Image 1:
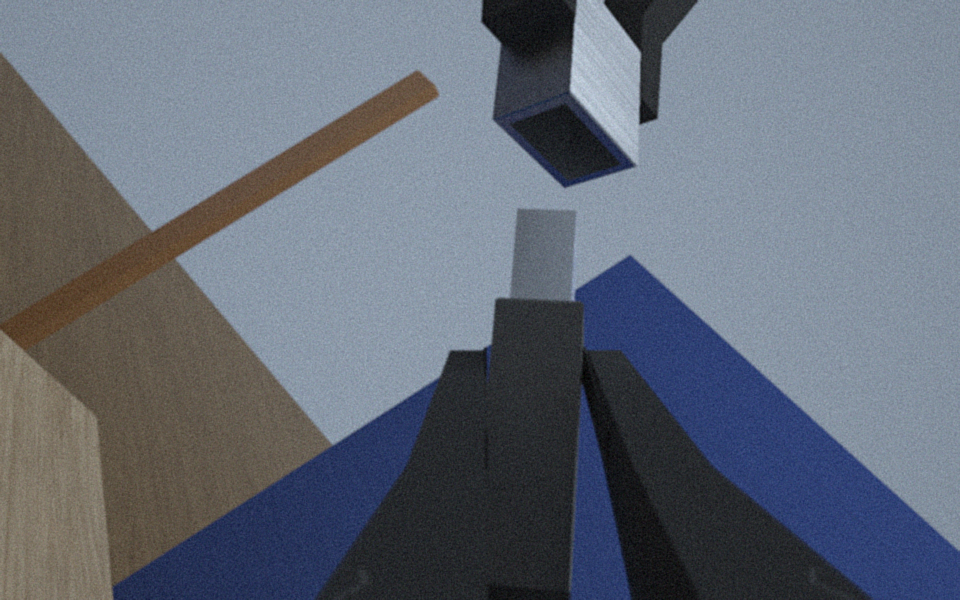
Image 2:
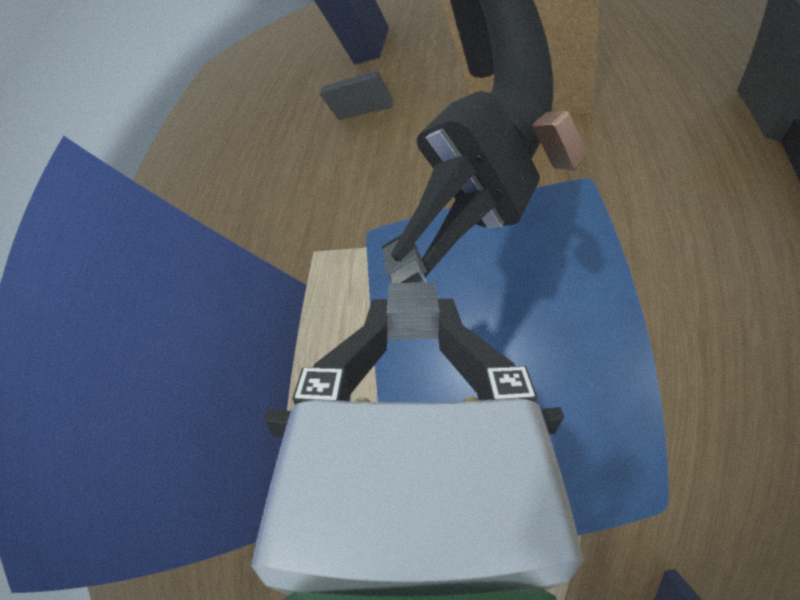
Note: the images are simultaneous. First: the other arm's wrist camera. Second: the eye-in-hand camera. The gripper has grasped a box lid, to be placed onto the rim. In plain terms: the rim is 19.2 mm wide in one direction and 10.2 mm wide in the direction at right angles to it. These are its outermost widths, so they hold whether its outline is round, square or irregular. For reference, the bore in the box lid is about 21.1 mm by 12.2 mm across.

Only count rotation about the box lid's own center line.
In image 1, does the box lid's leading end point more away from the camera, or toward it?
Toward
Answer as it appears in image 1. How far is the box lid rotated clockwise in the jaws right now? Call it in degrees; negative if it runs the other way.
0.0
